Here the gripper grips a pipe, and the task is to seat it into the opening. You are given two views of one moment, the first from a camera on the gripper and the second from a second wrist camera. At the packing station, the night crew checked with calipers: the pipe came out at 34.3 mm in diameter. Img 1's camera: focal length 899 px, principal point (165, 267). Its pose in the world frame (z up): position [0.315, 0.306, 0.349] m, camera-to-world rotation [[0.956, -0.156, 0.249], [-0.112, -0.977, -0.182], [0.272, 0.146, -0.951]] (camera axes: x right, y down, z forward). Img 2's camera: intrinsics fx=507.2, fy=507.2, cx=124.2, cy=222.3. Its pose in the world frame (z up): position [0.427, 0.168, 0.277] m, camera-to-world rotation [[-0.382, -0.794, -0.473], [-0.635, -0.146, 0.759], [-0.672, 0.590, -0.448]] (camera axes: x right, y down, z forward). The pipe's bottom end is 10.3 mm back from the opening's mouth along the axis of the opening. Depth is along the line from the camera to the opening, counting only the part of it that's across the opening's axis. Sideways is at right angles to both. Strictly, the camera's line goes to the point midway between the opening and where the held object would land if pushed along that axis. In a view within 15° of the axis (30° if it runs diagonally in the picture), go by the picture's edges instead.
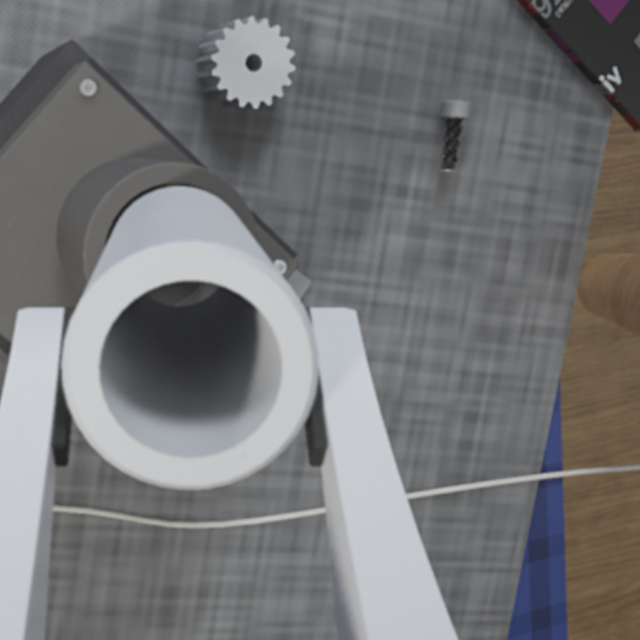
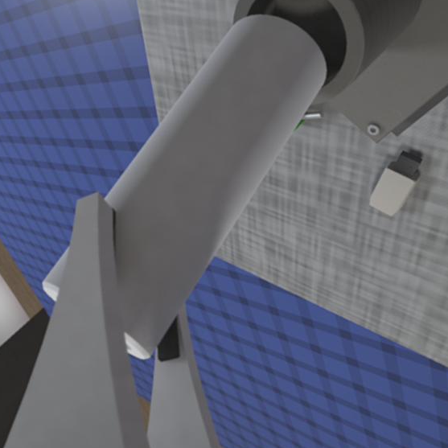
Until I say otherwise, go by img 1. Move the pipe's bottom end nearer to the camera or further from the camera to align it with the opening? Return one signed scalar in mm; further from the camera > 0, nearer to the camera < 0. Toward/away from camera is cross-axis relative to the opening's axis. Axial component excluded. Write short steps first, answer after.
Img 1: tip at (179, 257), opening at (174, 254)
Img 2: tip at (273, 60), opening at (292, 41)
Let g be the gap along the axis, d the offset away from img 1's camera, and s the offset downward in img 1
s ≈ 0.1 mm
In img 1 it looks 1.4 mm out along the axis: 0.31 g + 0.95 d = 1.4
In img 2 it looks 7.5 mm out along the axis: 0.61 g - 0.69 d - 0.39 s = 7.5
Solving: g = 10.2 mm, d = -1.9 mm
=> 1.9
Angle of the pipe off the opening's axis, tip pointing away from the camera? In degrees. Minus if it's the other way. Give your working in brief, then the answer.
Tip at (179, 257)
50 mm back along its center line: (183, 296)
If it were straight, that would be at (254, 292)
The difference has a component of 59.0 px nearer to the camera
At about 4.92 px/mm, that's 59.0 / 4.92 = 12.0 mm
Its back end leans asin(12.0 / 50) = 14° that way, so its tip points further from the camera
=> 14
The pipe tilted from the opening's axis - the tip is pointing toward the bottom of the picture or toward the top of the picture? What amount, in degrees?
7° up
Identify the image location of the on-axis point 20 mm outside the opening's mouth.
(198, 265)
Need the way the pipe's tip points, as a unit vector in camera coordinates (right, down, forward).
[0.00, -0.16, 0.99]
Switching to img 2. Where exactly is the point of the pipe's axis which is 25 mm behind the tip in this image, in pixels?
(235, 116)
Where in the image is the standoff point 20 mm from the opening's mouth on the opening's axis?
(258, 69)
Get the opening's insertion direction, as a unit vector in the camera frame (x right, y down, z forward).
[0.67, -0.59, 0.45]
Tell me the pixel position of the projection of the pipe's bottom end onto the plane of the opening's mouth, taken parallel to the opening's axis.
(290, 46)
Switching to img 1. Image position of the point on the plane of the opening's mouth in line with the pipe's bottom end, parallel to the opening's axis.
(167, 251)
